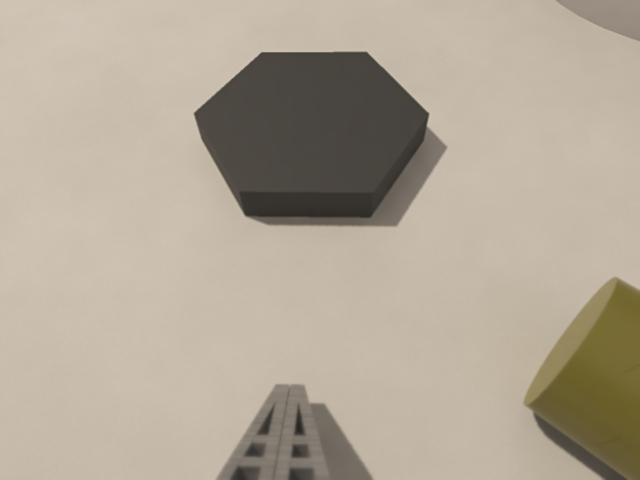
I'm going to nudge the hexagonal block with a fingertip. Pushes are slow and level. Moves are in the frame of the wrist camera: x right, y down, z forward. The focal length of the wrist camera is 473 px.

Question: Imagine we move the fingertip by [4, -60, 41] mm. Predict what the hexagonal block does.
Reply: It slides along with almost no turn.
